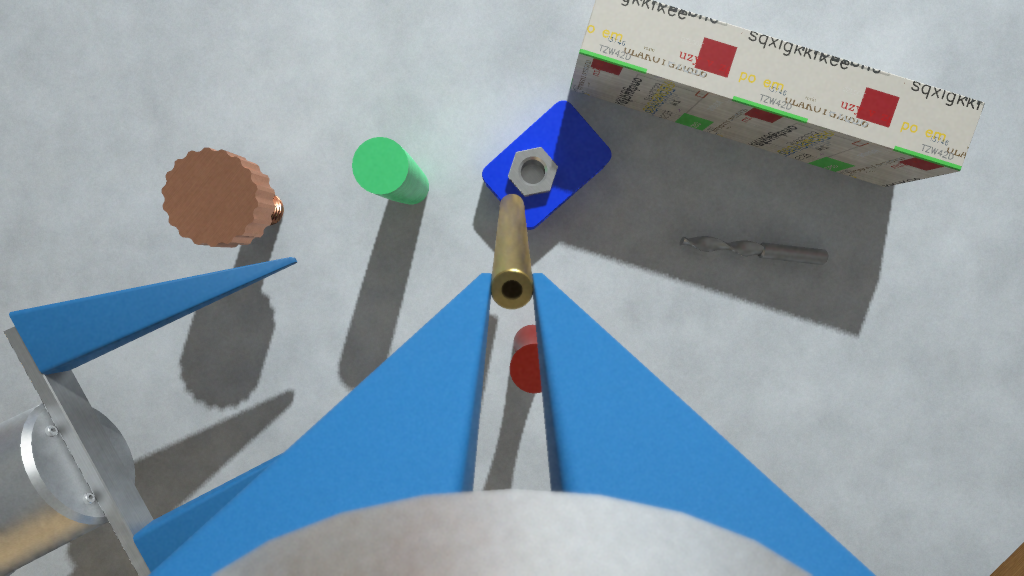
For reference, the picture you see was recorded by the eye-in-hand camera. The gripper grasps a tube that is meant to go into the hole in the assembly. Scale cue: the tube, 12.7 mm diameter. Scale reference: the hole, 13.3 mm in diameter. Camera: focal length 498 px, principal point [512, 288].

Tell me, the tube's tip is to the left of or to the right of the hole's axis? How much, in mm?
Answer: Left, 11.0 mm
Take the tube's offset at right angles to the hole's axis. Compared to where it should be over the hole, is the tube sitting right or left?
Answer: left
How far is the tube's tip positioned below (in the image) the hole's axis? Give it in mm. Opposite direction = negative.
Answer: 20.6
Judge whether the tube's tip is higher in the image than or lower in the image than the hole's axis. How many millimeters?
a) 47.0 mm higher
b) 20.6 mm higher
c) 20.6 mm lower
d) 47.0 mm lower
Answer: c
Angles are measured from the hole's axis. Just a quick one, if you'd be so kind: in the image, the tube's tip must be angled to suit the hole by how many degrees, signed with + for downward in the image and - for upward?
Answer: +18°
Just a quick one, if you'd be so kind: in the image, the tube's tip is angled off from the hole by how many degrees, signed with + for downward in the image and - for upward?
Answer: -18°
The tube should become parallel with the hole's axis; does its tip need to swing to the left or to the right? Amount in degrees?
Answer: Right, 1°
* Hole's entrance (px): [532, 171]
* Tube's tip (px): [511, 206]
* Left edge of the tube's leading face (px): [499, 206]
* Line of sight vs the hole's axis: 10°
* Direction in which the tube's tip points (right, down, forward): [0.00, -0.36, 0.93]
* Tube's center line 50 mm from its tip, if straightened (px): [508, 192]
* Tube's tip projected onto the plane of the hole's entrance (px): [512, 209]
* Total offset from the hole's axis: 23.4 mm
